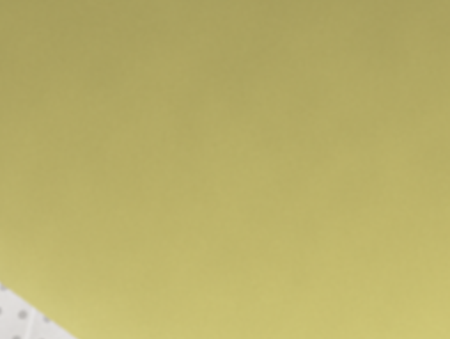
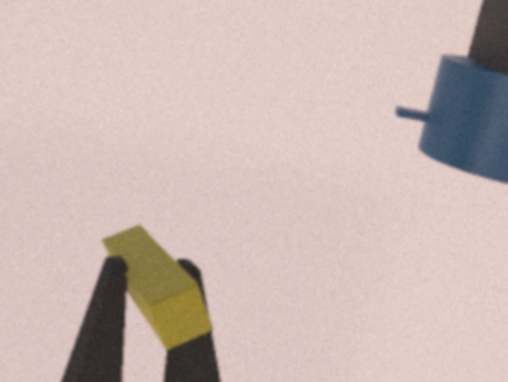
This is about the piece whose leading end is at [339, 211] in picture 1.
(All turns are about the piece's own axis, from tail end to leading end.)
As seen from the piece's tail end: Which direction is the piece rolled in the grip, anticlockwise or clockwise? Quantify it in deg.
25.5 degrees clockwise
